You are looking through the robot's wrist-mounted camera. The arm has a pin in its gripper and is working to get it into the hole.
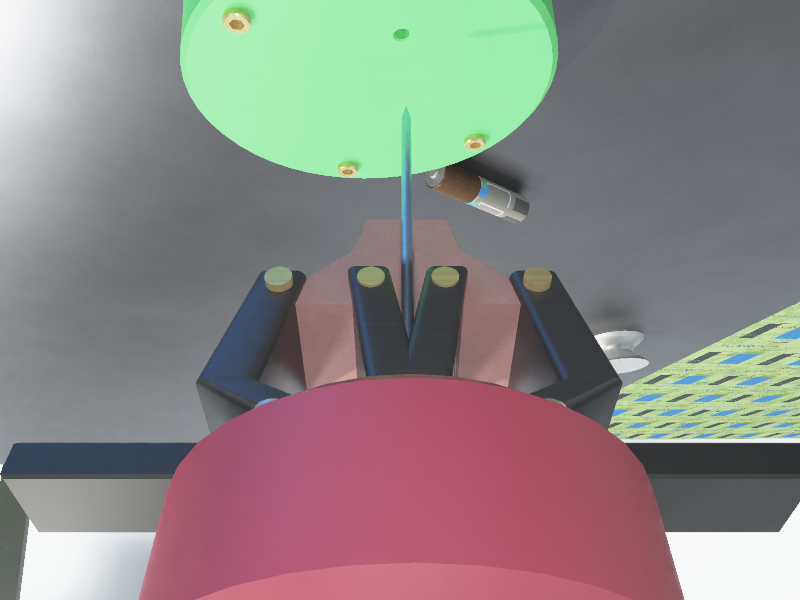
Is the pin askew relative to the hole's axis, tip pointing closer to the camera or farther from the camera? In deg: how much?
farther, 1°
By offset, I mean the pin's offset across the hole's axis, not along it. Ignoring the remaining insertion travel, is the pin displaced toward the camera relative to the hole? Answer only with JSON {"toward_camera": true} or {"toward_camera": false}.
{"toward_camera": false}
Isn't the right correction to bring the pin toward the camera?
Yes
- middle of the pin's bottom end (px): (406,107)
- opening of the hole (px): (402,35)
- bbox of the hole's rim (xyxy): [394, 29, 409, 40]
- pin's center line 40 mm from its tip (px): (406,280)
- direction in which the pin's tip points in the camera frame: [0.00, -0.93, 0.37]
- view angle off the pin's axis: 54°
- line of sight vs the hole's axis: 49°
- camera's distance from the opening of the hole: 17.0 cm
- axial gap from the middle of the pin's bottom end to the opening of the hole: 17.0 mm
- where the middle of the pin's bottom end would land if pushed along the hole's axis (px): (402,42)
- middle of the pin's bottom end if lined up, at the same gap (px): (406,100)
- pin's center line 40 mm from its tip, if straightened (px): (416,281)
